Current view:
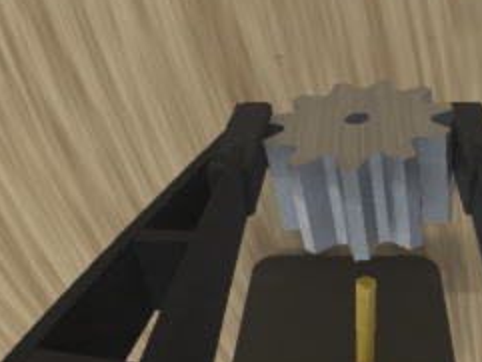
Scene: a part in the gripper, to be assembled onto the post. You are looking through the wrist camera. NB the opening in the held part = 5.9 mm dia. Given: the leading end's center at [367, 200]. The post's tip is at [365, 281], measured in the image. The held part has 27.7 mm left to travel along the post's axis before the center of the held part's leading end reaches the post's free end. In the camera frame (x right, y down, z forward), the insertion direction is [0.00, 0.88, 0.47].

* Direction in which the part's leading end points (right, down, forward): [0.11, 0.87, 0.47]
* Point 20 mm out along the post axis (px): [366, 226]
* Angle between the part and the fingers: 89°
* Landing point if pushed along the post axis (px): [367, 279]
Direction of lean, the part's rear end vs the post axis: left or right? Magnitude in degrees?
Left, 6°
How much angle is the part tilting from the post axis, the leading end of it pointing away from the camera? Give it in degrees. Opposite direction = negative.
0
